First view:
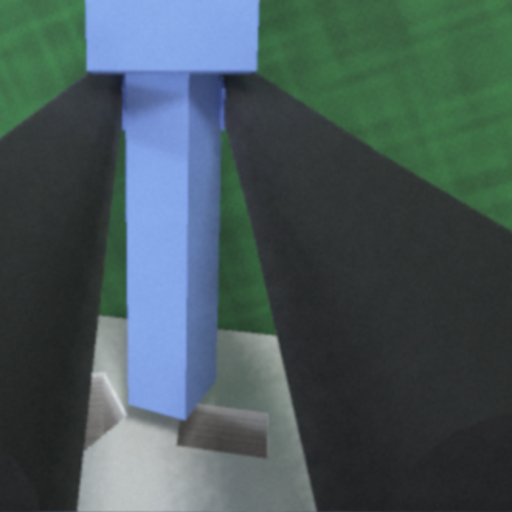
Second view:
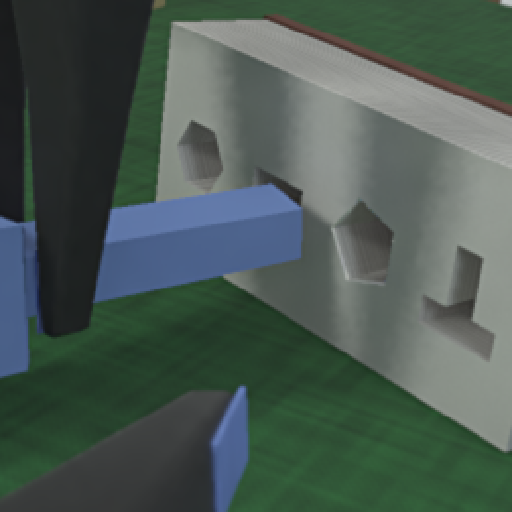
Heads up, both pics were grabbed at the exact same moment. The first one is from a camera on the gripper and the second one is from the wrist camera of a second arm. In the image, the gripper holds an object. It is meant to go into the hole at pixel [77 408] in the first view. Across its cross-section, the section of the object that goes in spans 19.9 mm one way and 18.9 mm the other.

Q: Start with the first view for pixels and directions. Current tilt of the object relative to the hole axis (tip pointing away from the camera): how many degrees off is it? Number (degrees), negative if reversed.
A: 0.0

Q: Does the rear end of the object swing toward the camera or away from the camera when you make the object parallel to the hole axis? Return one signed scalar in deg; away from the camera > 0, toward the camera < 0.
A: 0.0

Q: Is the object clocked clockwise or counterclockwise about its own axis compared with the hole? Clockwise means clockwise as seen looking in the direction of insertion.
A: counterclockwise

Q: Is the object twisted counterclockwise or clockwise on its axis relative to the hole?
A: counterclockwise

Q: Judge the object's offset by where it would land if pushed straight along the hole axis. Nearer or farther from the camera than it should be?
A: nearer

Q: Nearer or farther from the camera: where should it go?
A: farther

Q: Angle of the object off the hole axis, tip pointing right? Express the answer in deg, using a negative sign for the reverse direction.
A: 0.0

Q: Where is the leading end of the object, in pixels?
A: (168, 380)

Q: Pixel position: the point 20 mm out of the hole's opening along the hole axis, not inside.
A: (75, 330)

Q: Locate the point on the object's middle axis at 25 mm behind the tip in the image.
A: (168, 277)

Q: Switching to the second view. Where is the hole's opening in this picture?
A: (362, 244)

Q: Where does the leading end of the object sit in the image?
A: (279, 226)

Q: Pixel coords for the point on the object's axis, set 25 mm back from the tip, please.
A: (195, 241)

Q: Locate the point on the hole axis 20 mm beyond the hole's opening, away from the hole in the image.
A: (299, 258)

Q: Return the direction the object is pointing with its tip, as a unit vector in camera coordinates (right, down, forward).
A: [0.68, -0.15, 0.72]

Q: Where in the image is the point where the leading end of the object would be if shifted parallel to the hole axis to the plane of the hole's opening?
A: (306, 221)

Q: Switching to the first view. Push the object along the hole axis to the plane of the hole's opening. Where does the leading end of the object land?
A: (168, 414)

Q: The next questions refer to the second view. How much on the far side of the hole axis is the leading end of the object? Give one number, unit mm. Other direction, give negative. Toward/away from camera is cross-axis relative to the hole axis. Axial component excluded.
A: 18.5

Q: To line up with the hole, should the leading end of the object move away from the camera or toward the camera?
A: toward
